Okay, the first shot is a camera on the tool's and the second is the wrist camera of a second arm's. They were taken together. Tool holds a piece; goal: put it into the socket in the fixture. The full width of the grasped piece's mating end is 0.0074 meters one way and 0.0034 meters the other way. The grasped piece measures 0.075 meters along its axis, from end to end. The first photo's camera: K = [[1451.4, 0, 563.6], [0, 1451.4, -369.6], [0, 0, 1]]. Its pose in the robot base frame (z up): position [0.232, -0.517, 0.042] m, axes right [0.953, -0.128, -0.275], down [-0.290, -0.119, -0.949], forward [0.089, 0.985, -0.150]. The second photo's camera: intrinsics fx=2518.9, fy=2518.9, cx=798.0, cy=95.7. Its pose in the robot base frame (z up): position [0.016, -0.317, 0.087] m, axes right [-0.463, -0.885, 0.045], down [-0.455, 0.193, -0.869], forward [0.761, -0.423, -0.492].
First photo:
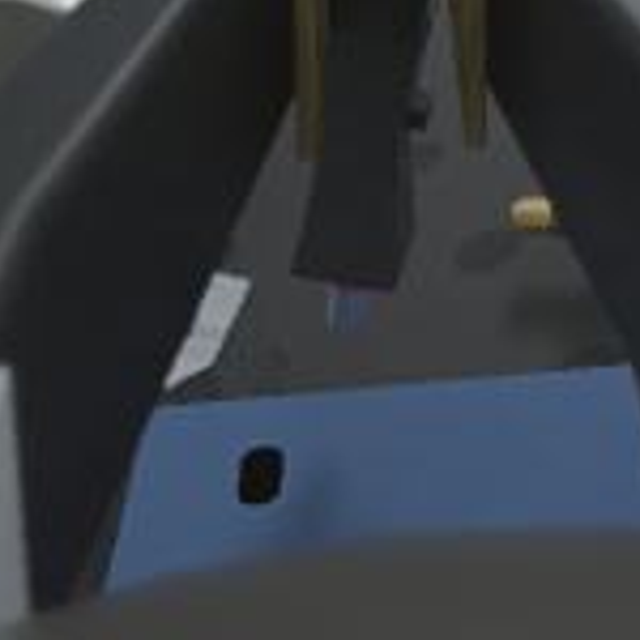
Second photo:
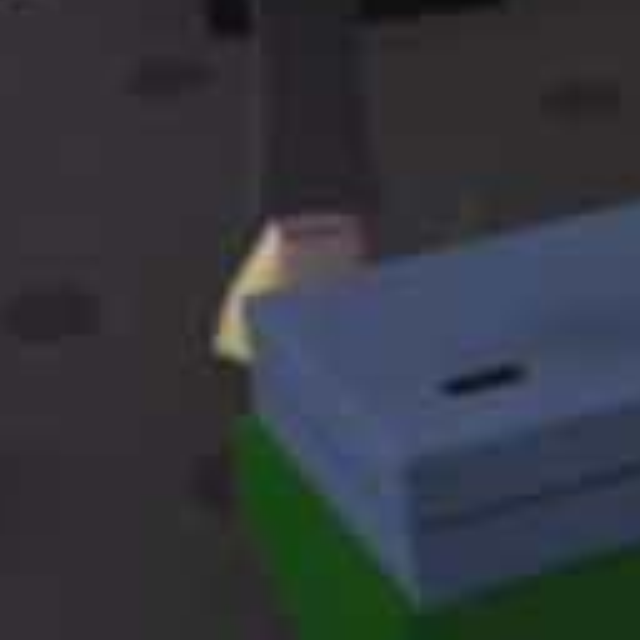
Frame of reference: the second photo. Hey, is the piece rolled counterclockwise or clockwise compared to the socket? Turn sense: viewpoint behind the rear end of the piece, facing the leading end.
clockwise

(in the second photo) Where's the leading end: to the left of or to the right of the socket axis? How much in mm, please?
13.3 mm left

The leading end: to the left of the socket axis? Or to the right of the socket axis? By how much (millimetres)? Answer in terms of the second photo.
13.3 mm left

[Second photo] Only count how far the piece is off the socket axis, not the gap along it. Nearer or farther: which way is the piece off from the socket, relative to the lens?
Farther

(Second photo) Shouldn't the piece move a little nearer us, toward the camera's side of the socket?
Yes

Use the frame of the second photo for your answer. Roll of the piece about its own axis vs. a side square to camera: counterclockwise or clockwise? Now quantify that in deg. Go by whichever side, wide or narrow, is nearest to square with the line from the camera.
Hard to tell from this view: somewhere between 11 deg clockwise and 17 deg counterclockwise. I'd look again from closer, or from another side.

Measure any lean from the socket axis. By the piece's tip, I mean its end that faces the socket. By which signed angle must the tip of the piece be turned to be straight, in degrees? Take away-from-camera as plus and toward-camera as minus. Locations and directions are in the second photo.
+8°

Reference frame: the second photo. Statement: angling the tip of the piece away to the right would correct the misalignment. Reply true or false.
true

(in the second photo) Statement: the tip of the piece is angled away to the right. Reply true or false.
false

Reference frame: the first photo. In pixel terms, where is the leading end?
[349, 308]

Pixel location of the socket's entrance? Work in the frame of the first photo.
[260, 474]

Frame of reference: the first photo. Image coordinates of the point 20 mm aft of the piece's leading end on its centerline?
[365, 137]

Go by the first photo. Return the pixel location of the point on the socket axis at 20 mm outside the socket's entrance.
[253, 282]

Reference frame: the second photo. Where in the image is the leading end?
[321, 284]

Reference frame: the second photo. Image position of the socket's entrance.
[483, 380]

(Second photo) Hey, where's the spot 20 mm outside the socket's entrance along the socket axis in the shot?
[458, 171]

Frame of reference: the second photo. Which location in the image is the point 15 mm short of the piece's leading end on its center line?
[311, 121]

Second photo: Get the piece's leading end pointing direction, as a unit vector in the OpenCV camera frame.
[0.04, 0.99, 0.13]

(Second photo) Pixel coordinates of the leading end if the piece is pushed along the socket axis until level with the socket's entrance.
[335, 381]

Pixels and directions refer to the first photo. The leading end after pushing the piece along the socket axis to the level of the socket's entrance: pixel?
[352, 392]

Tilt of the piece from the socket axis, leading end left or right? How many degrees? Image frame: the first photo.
6 deg left

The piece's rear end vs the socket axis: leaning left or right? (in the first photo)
right
